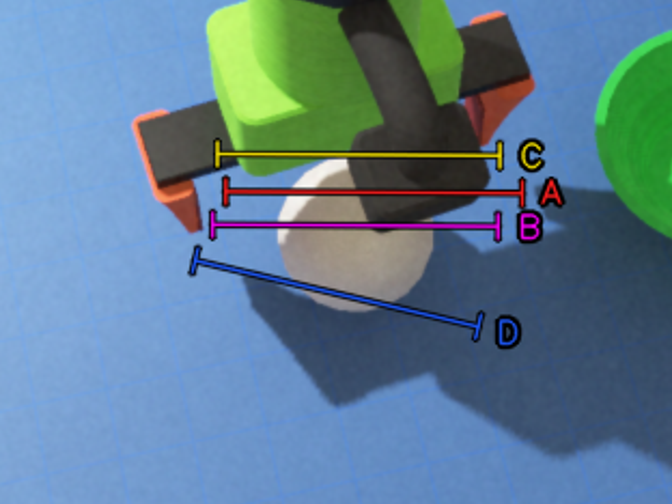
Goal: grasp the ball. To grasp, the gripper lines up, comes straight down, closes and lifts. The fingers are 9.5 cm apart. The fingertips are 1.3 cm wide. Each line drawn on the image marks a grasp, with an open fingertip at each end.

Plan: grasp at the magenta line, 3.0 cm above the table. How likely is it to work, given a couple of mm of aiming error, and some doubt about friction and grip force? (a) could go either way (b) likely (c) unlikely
b
